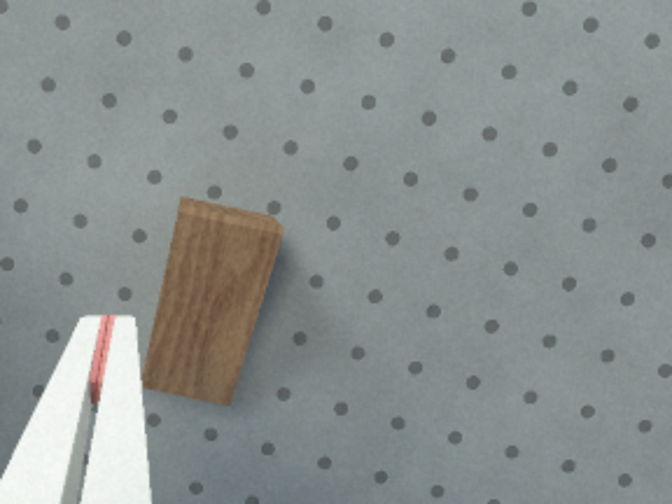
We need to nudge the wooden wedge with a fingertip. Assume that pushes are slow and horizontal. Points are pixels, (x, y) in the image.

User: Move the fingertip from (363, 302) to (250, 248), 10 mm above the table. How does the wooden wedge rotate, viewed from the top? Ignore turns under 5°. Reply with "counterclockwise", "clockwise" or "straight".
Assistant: counterclockwise
